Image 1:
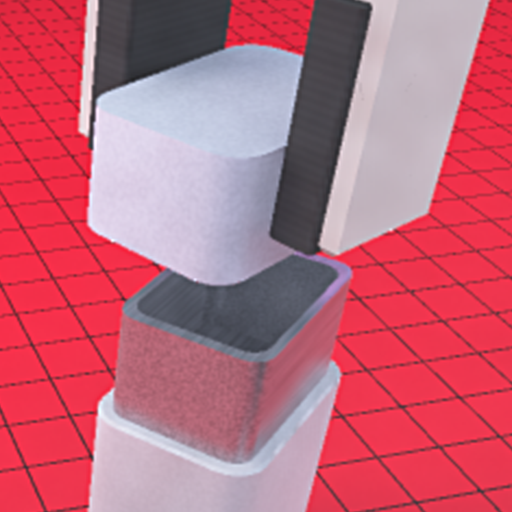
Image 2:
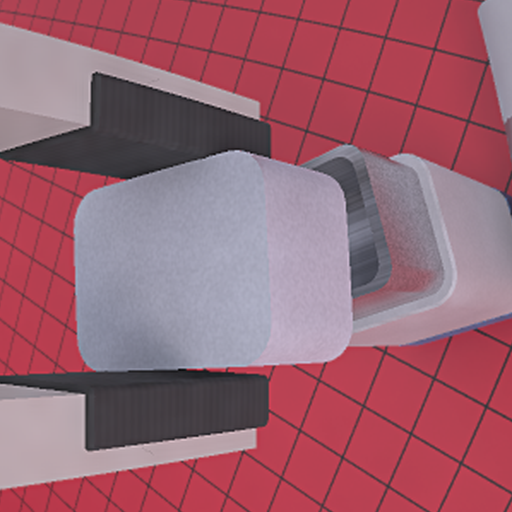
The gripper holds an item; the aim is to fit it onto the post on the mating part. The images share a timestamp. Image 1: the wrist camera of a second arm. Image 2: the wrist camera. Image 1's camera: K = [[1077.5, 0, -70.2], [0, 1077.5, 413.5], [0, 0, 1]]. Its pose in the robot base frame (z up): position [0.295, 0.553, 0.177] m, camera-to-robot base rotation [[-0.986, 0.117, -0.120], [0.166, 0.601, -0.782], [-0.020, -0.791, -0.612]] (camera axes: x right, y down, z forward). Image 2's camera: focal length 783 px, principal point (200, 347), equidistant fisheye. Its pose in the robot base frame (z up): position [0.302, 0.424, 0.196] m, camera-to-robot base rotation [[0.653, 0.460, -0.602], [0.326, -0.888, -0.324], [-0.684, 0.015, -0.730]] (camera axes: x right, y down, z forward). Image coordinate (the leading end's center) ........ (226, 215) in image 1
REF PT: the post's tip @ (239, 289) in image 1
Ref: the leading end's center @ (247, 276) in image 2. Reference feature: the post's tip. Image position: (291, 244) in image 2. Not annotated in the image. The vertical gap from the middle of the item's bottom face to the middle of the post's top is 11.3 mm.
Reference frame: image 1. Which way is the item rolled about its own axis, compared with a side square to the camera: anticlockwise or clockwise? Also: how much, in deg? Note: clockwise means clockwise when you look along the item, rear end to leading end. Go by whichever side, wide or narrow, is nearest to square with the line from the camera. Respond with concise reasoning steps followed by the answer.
Across its leading end, its midline runs from (156, 185) to (304, 249)
Square to the camera, that would run from (134, 205) to (321, 226)
So it's rolled about 34° clockwise
So: Clockwise, 34 deg
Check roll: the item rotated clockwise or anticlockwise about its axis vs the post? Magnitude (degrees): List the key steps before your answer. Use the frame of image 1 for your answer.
Across its leading end, its midline runs from (156, 185) to (304, 249)
Matched to the post, that would run from (145, 191) to (314, 242)
So it's rolled about 12° clockwise
So: Clockwise, 12 deg
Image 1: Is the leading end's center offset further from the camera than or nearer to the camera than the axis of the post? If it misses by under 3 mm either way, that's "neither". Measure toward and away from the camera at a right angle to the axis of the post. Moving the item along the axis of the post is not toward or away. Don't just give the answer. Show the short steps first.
Image 1: leading end at (226, 215), post at (239, 289)
Image 2: leading end at (247, 276), post at (291, 244)
Let g be the gap along the axis, d the offset away from image 1's camera, and s the offset to the right in image 1
s ≈ -4.4 mm
In image 1 it looks 12.4 mm out along the axis: 0.86 g + 0.5 d + 0.01 s = 12.4
In image 2 it looks 6.8 mm across the axis (down is positive): 0.74 d - 0.68 s = 6.8
Solving: g = 11.5 mm, d = 5.1 mm
So: Further
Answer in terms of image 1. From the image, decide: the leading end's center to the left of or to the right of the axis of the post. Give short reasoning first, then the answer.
Leading end at (226, 215), post at (239, 289)
Gap along the axis ≈ 11.3 mm
Pushed straight on, it lands at (217, 271)
Its miss has a component of 25.2 px to the left
Scale that way ≈ 5.73 px/mm
Offset = 25.2 / 5.73 = 4.4 mm
So: Left
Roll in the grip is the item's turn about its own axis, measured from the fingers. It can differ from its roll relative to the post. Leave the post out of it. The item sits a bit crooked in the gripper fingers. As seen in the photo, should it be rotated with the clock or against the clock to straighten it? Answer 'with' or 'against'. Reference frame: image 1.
with
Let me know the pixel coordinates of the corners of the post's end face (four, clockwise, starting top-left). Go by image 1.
(113, 311), (219, 224), (359, 267), (264, 368)
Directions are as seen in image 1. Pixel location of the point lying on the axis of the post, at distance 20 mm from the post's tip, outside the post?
(258, 185)
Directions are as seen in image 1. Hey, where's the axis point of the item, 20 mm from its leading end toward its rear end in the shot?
(244, 106)
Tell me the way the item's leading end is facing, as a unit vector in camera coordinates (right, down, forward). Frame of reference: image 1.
[0.02, 0.79, 0.61]
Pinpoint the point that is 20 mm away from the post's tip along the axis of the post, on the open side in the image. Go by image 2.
(221, 234)
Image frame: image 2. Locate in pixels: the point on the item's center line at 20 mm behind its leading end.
(167, 269)
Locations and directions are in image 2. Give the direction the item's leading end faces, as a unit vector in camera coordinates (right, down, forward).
[0.68, -0.02, 0.73]
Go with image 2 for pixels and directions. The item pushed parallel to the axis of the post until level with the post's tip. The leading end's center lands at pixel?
(284, 279)
